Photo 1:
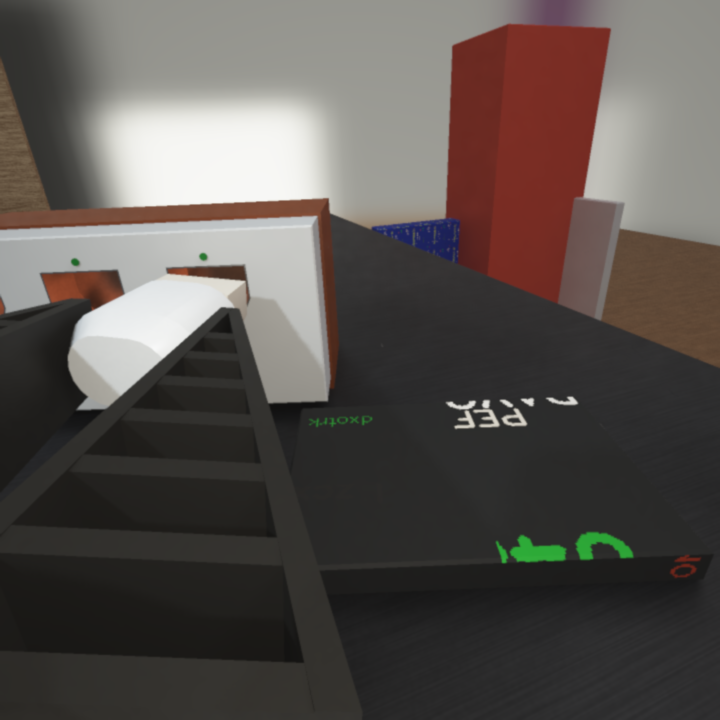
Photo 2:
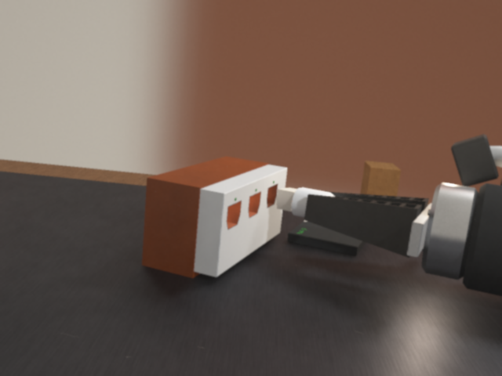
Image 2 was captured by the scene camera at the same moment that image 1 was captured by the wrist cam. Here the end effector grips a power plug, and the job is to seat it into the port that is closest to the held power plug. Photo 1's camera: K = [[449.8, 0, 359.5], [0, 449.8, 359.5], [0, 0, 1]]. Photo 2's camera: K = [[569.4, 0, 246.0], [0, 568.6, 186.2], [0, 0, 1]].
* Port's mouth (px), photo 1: (210, 294)
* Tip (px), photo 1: (209, 304)
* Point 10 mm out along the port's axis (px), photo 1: (198, 306)
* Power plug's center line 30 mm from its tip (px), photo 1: (146, 353)
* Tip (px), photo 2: (282, 198)
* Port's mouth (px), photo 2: (271, 195)
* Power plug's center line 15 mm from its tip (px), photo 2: (301, 201)
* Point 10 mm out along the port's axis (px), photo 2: (285, 198)
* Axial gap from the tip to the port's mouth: 7 mm
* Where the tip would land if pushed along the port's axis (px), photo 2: (272, 196)
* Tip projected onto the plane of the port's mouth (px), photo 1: (217, 296)

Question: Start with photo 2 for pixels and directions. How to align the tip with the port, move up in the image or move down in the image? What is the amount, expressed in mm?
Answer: 0 mm

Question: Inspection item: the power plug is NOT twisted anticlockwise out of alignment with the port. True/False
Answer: True

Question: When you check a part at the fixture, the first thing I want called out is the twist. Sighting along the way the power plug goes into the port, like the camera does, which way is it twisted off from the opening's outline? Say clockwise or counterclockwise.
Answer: clockwise

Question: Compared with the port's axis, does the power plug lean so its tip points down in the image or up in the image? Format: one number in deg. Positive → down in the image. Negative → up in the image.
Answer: -1

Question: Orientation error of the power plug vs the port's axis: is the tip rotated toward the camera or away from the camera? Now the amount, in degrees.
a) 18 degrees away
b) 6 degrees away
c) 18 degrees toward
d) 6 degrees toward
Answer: b

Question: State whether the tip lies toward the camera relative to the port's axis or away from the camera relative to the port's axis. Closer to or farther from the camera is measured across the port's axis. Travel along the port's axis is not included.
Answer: Away
